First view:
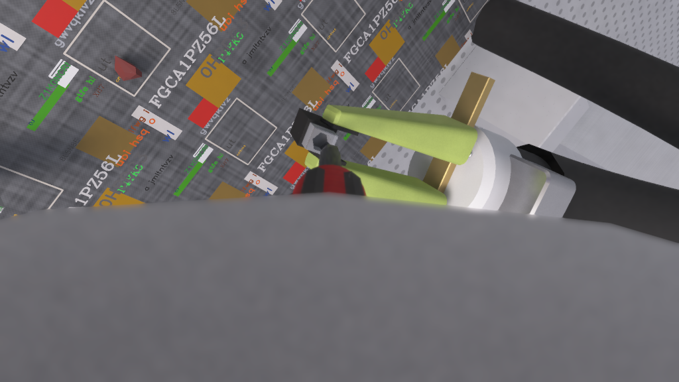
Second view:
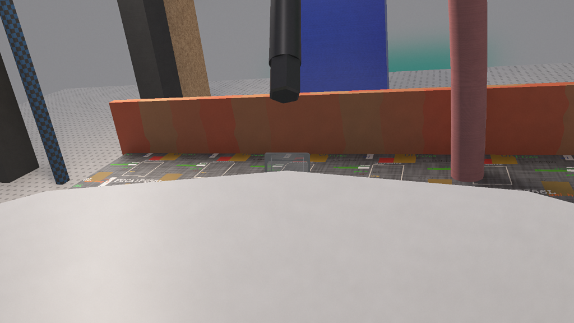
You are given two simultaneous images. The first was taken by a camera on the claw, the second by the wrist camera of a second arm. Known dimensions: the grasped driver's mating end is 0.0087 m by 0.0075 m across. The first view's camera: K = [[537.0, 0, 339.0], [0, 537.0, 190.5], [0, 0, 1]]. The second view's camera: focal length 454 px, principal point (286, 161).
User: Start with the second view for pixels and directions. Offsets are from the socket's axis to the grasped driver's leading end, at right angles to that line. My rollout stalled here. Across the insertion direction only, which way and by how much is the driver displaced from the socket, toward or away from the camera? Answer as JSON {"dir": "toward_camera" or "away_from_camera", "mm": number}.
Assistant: {"dir": "toward_camera", "mm": 1.2}
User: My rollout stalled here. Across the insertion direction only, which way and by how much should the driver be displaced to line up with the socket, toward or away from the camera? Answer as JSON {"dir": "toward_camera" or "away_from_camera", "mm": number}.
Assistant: {"dir": "away_from_camera", "mm": 1.2}
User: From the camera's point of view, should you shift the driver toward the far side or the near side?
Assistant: The far side
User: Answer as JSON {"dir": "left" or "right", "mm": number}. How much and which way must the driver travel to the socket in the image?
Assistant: {"dir": "right", "mm": 0.8}
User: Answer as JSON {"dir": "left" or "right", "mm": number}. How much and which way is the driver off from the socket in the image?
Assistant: {"dir": "left", "mm": 0.8}
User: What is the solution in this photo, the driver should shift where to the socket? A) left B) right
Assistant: B
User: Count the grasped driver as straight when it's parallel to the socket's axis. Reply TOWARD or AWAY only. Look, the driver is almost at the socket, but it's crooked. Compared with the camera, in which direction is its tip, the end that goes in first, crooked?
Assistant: TOWARD
